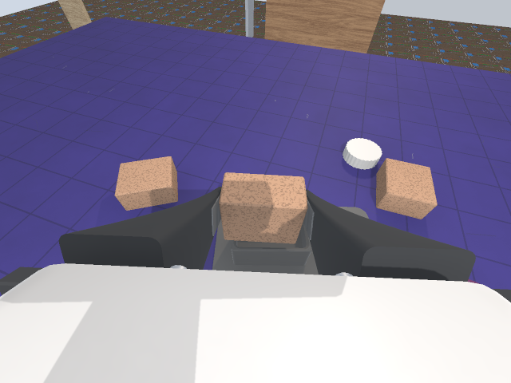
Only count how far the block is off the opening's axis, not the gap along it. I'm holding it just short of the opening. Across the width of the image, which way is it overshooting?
To the left.
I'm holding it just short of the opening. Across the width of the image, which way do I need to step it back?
To the right.
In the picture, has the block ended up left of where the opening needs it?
Yes
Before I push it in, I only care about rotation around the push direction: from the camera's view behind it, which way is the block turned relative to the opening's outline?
Clockwise
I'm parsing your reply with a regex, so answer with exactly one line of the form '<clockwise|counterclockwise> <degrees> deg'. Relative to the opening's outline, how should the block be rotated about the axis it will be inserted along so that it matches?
counterclockwise 2.1 deg
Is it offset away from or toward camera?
Toward
